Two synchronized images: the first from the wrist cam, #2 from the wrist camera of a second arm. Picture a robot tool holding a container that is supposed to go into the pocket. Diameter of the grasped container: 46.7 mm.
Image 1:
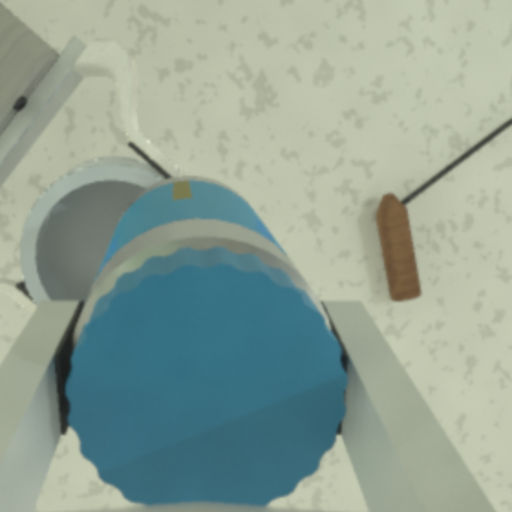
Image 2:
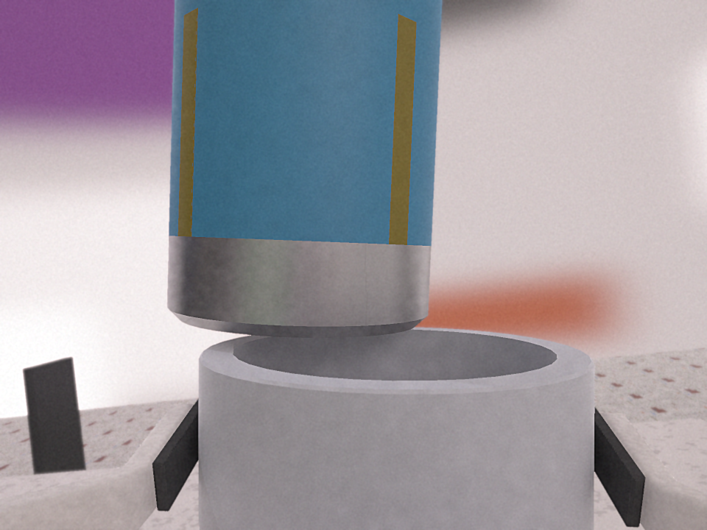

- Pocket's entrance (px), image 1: (113, 258)
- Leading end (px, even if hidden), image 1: (189, 252)
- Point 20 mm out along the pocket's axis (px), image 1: (111, 274)
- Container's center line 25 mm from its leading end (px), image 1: (191, 272)
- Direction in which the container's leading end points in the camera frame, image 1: [-0.04, -0.33, 0.94]
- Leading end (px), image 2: (300, 318)
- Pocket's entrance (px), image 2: (392, 347)
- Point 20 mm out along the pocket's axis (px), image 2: (392, 217)
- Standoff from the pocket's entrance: 2.7 mm
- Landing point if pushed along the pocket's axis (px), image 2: (300, 333)
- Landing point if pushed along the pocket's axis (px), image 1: (188, 250)
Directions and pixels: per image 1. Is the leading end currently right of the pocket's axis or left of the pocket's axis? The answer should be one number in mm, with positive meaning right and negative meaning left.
23.3
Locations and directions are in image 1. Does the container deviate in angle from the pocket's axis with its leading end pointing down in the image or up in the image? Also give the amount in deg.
1° up
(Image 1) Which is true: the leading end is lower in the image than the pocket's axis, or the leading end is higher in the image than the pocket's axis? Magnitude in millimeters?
2.2 mm higher
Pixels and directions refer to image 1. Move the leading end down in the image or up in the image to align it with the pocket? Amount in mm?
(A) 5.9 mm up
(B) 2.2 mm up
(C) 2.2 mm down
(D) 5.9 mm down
C
